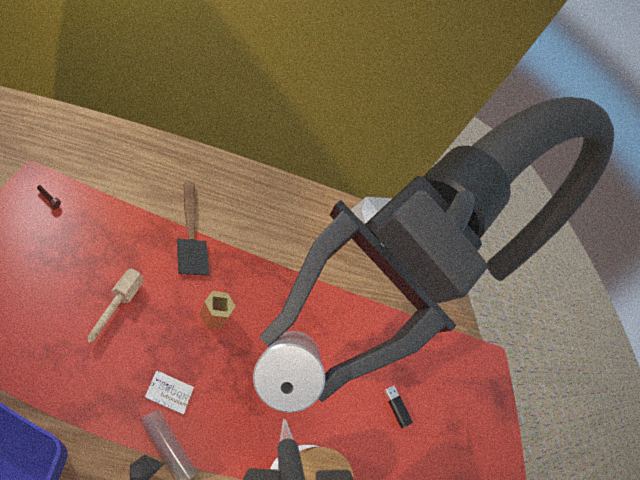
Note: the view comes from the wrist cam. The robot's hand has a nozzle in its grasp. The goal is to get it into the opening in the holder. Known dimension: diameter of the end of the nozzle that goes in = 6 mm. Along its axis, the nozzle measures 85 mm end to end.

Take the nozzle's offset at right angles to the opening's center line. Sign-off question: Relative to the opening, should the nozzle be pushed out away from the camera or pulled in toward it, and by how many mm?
In toward the camera, 4.6 mm

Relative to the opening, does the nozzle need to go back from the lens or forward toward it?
Forward toward the lens, 4.6 mm.

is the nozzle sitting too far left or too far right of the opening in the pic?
too far right

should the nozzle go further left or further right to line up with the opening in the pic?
further left

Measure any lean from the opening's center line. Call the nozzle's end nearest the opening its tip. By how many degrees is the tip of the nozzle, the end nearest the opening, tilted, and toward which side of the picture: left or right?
6° to the left

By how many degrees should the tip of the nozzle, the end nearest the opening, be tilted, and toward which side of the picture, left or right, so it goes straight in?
6° to the right
